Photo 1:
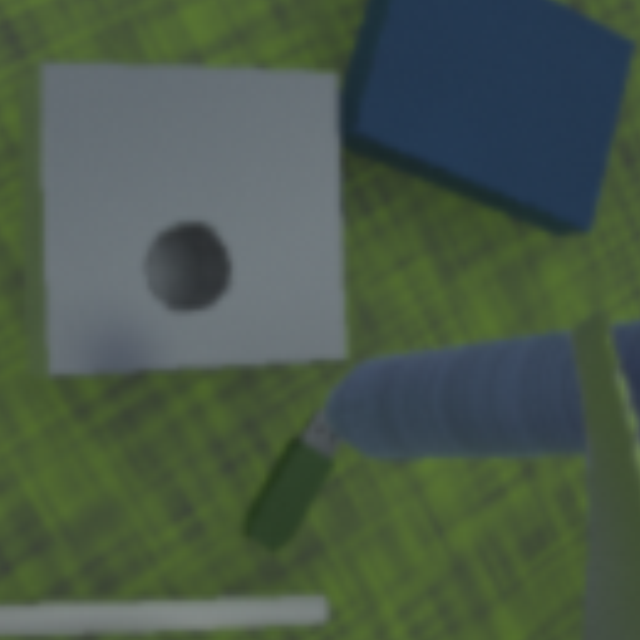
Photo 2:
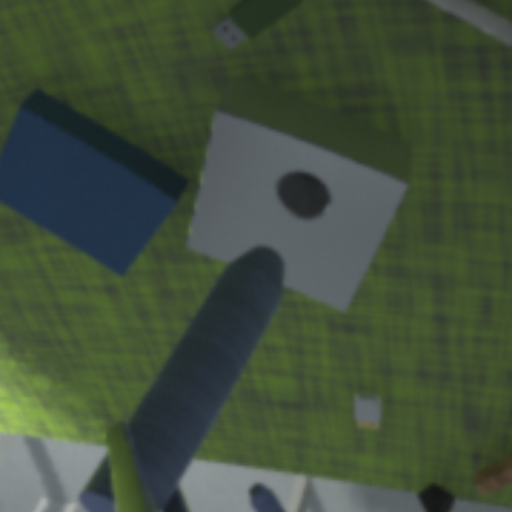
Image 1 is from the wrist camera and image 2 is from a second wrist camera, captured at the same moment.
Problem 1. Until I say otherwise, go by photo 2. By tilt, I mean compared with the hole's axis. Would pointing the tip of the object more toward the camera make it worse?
Yes
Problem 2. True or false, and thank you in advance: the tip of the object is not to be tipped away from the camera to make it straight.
False
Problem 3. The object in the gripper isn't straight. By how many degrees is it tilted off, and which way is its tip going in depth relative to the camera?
5°, tip toward the camera
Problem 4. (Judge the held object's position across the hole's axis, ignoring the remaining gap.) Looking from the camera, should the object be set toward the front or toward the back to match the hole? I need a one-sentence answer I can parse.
It should be set toward the back.
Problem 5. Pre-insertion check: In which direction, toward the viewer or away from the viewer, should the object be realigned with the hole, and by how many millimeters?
Away from the viewer, 33.9 mm
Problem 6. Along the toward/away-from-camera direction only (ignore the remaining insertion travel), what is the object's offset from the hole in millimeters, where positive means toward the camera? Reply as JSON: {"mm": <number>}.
{"mm": 33.9}
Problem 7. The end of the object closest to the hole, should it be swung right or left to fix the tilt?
It should be swung left.
